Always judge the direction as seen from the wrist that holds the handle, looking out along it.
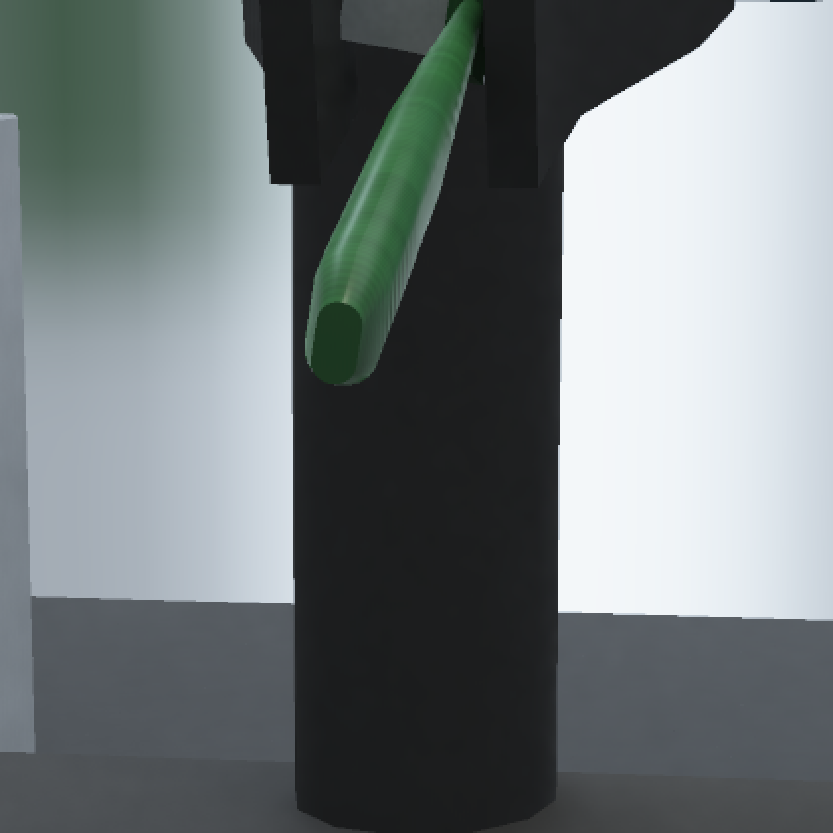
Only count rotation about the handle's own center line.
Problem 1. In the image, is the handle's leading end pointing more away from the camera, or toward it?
Toward
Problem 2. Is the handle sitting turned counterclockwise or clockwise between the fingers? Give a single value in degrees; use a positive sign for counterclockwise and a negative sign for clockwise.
11
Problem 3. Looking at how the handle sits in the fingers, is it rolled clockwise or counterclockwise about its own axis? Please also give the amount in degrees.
Counterclockwise, 11°
